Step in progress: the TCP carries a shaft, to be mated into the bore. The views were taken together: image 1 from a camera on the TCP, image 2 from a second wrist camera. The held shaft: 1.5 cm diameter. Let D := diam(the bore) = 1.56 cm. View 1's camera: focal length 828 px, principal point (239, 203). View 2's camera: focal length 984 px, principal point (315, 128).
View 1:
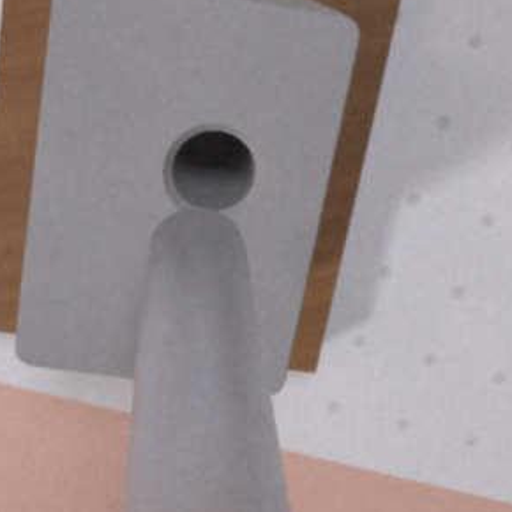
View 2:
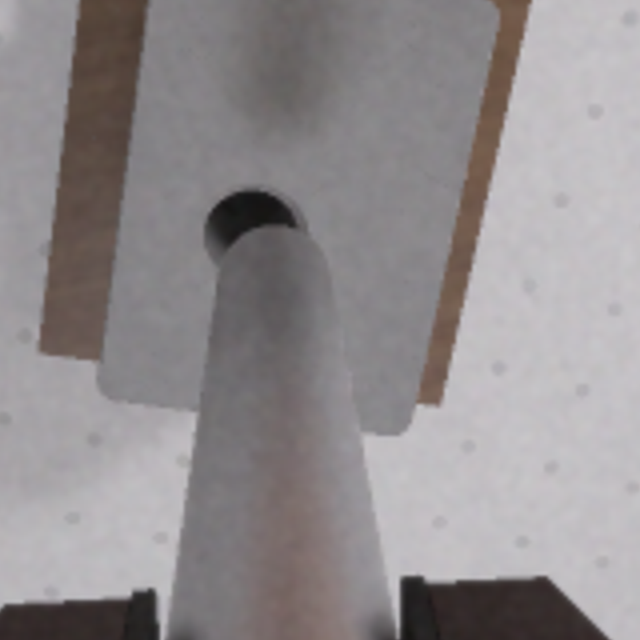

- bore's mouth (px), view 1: (214, 173)
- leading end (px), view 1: (196, 253)
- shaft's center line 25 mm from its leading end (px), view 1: (199, 333)
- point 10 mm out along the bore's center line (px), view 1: (215, 188)
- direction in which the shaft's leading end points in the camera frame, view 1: [-0.06, -0.35, 0.94]
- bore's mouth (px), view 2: (251, 239)
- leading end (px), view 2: (274, 279)
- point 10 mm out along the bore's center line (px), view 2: (250, 262)
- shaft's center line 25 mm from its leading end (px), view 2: (276, 358)
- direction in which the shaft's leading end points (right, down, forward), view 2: [-0.05, -0.19, 0.98]
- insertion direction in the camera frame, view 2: [-0.05, -0.24, 0.97]
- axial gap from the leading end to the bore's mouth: 28.4 mm
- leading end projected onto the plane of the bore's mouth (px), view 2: (272, 211)
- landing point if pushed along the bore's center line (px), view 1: (195, 198)

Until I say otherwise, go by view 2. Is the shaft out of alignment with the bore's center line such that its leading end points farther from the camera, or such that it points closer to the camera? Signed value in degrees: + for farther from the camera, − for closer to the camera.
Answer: 3

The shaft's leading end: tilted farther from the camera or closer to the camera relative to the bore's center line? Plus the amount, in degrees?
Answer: 3° farther

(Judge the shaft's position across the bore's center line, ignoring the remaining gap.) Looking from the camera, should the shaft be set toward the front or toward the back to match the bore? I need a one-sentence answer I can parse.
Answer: It should be set toward the back.

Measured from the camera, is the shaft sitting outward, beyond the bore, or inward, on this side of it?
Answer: Inward

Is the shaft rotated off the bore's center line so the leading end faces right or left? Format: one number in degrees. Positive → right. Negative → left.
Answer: 0
